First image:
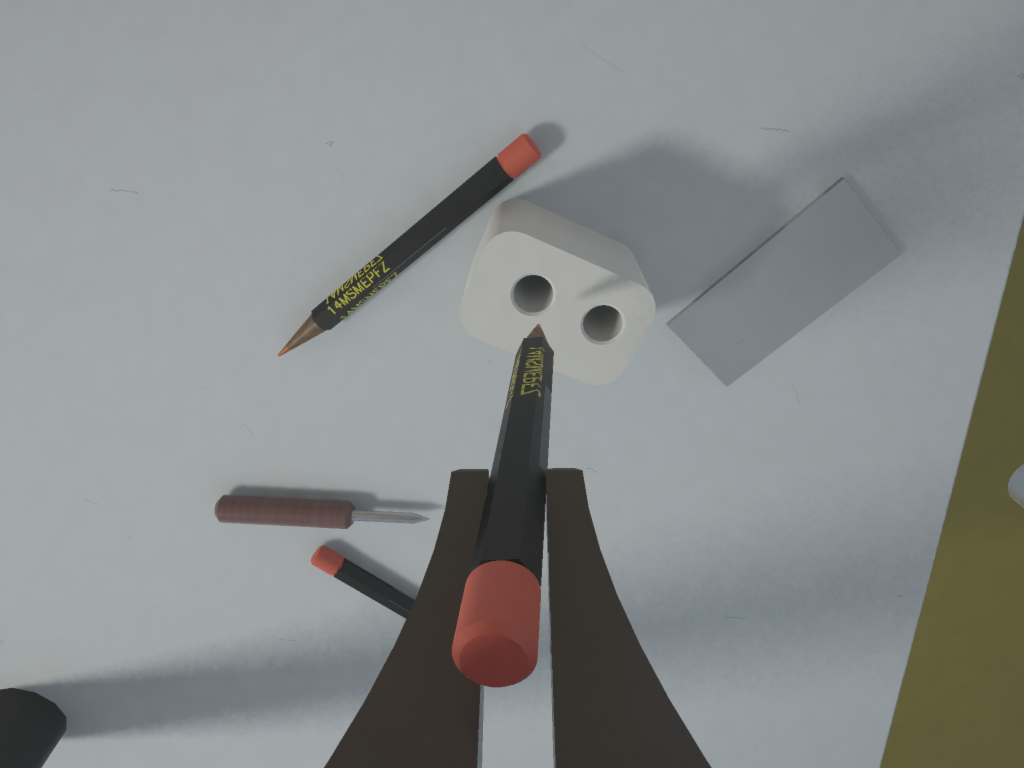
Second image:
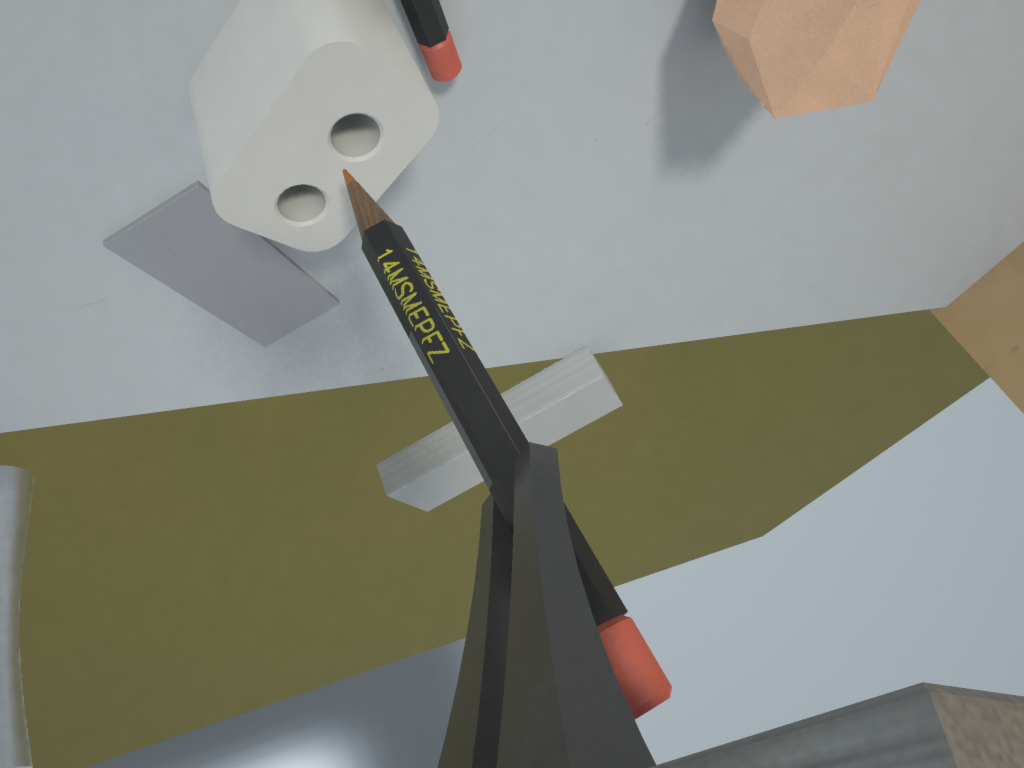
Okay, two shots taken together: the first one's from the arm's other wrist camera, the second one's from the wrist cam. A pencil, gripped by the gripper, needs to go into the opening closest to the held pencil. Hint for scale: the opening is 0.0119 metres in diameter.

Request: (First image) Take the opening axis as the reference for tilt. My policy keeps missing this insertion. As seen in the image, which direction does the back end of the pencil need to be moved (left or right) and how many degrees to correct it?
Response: Right, 2.7 degrees
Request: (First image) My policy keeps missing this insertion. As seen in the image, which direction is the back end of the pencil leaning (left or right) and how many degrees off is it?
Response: Left, 2.7 degrees
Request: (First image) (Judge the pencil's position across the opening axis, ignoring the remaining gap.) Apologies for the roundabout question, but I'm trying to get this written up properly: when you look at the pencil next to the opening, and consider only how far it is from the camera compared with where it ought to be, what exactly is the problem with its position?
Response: It's too far from the camera
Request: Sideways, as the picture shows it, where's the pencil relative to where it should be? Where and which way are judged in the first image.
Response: Too far right
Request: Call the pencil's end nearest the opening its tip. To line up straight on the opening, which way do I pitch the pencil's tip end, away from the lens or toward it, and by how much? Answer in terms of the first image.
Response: Toward the lens, 5.2°
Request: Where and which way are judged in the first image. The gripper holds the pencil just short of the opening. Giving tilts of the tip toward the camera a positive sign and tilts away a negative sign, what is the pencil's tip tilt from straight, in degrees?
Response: -5.2°
